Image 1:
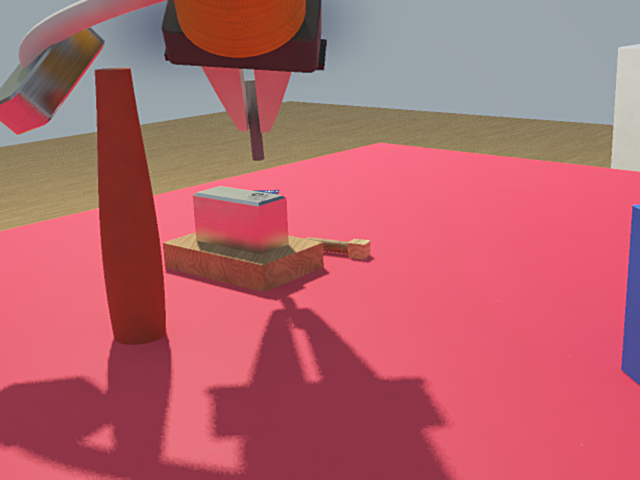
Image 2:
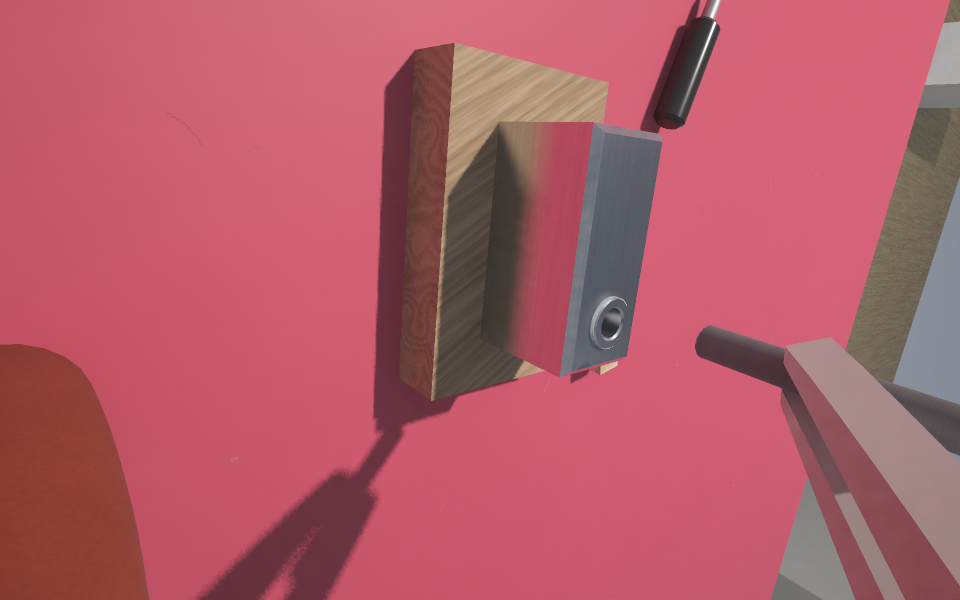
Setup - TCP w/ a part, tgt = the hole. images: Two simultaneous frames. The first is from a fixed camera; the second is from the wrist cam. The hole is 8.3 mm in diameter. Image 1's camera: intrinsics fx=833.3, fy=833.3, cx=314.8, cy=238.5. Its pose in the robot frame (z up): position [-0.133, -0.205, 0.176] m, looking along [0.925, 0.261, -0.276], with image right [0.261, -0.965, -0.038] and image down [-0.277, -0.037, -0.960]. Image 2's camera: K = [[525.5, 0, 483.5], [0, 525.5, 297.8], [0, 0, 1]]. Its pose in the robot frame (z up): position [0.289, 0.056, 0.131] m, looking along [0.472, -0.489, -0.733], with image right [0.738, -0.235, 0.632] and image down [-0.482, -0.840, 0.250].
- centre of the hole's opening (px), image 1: [257, 194]
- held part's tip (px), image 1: [258, 159]
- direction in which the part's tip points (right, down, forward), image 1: [0.08, 0.94, 0.32]
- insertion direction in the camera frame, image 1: [0.04, 0.96, 0.28]
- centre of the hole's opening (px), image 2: [612, 323]
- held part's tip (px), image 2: [703, 340]
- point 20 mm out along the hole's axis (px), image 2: [682, 348]
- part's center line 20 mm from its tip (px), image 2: [792, 371]
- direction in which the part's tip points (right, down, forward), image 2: [-0.58, -0.25, 0.77]
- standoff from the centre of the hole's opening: 22.2 mm
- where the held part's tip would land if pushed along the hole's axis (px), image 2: [624, 314]
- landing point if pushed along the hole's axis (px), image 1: [260, 192]
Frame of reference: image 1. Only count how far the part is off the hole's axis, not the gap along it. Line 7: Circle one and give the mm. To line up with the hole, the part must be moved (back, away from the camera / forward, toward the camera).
Forward, toward the camera, 4.8 mm
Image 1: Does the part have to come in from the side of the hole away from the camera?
Yes
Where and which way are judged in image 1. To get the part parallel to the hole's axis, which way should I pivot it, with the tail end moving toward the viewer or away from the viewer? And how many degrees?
2.5° away
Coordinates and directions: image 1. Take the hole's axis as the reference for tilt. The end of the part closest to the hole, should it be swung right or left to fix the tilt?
It should be swung left.
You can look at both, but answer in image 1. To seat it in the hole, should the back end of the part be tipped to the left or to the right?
right
